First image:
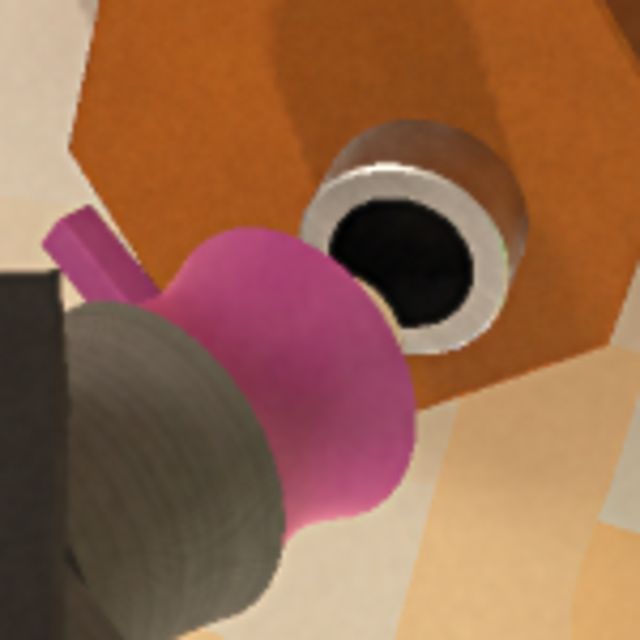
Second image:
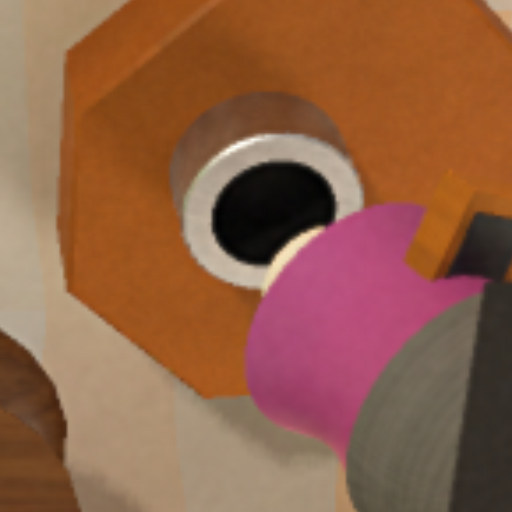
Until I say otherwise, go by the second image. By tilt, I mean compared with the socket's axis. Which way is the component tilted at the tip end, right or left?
Left
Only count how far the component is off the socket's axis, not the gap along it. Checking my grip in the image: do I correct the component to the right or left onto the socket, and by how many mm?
Left, 1.6 mm
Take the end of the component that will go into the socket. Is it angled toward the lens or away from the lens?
Toward the lens
